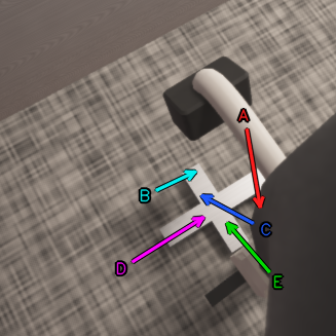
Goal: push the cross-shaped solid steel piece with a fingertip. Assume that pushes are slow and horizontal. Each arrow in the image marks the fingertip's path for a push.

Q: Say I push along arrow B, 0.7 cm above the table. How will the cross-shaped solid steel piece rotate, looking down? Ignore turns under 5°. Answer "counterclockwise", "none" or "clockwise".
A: clockwise
